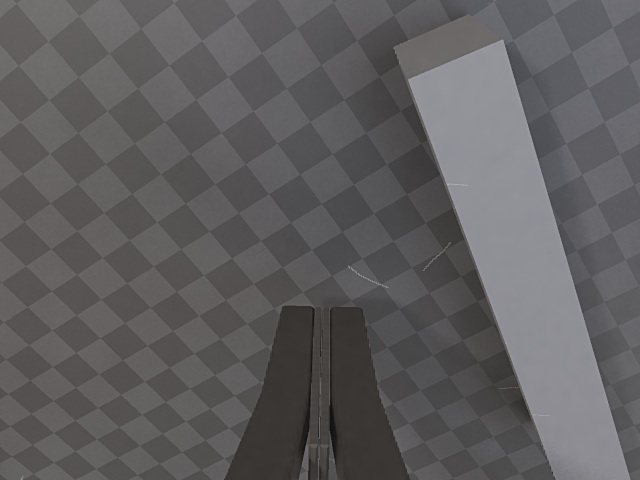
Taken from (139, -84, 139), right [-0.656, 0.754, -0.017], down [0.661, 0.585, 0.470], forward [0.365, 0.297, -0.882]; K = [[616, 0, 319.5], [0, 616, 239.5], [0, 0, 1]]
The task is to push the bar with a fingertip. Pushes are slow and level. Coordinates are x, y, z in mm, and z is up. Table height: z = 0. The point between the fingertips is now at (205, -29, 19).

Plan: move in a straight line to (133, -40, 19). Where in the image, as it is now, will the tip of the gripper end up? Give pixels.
(525, 58)

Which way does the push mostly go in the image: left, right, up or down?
up

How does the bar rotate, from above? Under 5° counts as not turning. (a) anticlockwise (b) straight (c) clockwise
c
